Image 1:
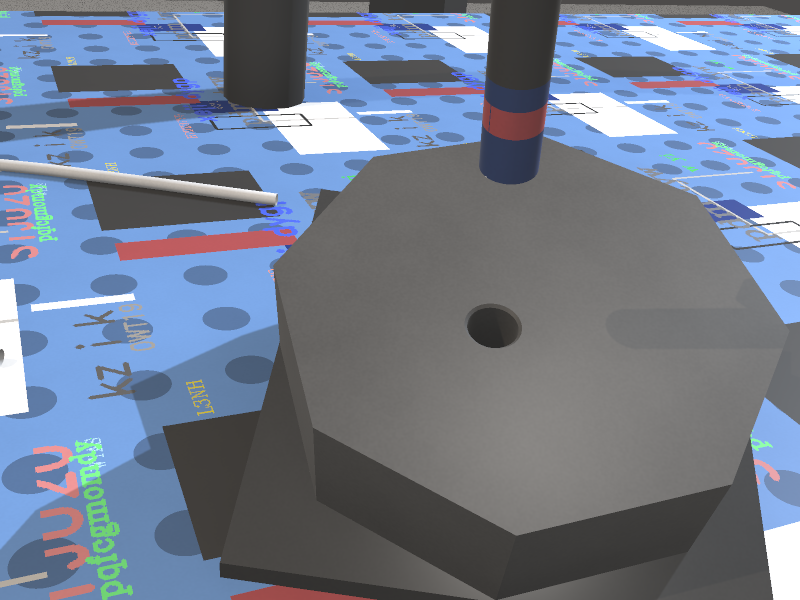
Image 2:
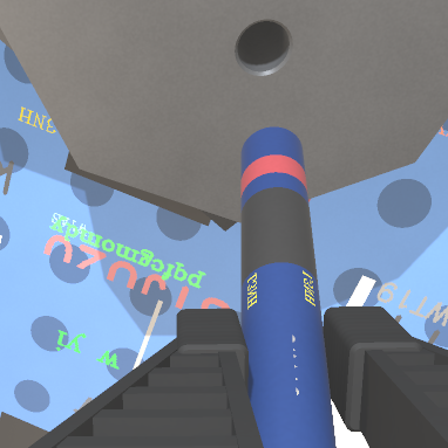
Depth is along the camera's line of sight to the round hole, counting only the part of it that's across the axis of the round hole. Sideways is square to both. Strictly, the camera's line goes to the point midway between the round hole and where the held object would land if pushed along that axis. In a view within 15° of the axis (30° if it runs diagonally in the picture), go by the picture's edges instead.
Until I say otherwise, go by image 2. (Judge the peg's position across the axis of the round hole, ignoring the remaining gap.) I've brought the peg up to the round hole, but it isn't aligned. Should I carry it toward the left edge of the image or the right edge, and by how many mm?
The right edge, 3.5 mm
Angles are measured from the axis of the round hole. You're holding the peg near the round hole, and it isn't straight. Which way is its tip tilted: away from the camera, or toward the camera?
away
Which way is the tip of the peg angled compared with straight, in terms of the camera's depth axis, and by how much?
Away from the camera, 2°
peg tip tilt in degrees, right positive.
5
